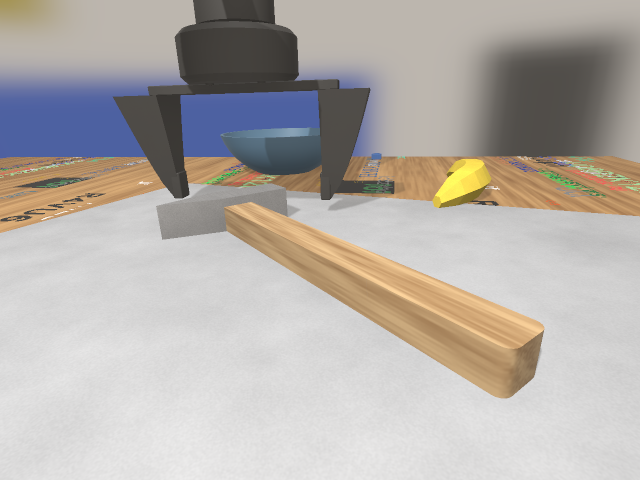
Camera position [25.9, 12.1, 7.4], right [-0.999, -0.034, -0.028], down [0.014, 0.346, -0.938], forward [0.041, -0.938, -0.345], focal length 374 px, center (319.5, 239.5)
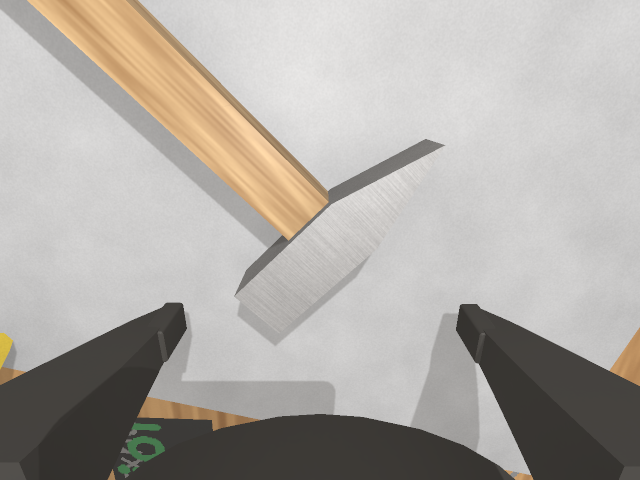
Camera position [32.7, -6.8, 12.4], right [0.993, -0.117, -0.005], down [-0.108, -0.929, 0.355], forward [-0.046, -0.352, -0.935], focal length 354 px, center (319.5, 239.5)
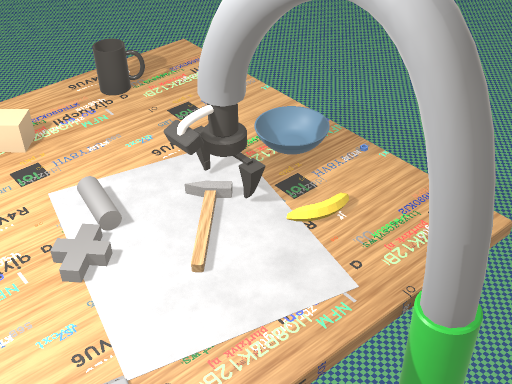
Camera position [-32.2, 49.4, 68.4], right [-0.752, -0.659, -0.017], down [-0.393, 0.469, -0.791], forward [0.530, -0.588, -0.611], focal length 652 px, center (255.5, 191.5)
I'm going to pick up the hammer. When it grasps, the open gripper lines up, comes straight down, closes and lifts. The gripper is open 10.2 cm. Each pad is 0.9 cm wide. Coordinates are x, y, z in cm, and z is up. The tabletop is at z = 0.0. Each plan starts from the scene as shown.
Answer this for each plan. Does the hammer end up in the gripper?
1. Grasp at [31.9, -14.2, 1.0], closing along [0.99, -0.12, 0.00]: No.
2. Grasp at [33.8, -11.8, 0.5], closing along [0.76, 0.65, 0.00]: No.
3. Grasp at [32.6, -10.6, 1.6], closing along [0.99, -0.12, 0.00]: Yes.
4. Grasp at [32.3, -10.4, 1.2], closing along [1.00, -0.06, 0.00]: Yes.
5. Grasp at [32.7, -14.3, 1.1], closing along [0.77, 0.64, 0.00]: No.
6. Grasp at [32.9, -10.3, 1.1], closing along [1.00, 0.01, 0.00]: Yes.
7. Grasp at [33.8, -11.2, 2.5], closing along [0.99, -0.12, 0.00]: No.
